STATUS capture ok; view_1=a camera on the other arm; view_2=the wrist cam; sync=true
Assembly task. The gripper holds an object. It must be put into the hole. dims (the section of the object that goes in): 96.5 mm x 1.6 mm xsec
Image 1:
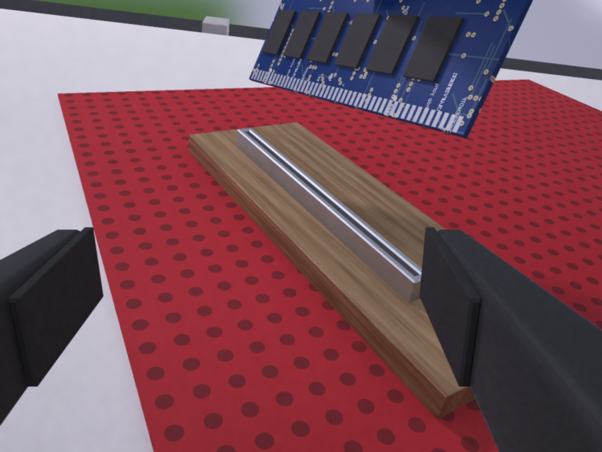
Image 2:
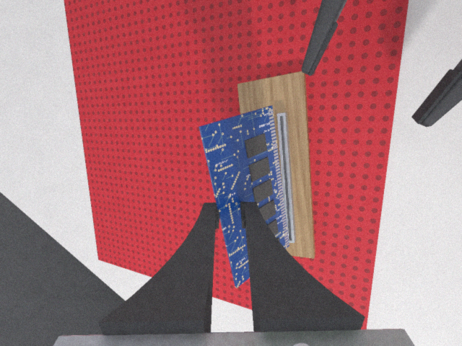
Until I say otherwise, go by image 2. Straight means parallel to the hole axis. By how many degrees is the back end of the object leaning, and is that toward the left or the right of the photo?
26.1°, toward the left.

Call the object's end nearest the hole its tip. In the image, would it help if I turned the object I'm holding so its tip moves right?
No

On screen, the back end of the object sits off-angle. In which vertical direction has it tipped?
Down

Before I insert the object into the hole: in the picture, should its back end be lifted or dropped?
Lifted

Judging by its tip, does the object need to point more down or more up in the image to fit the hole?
down

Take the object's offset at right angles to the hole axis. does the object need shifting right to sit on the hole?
no

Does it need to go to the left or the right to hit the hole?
left

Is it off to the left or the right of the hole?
right

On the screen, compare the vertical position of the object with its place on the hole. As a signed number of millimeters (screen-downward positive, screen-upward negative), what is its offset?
-6 mm

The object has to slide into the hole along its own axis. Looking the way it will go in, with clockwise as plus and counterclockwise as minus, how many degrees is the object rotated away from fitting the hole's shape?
+3.2°

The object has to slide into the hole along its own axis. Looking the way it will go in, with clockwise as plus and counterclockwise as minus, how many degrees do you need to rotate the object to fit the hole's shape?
-3.2°
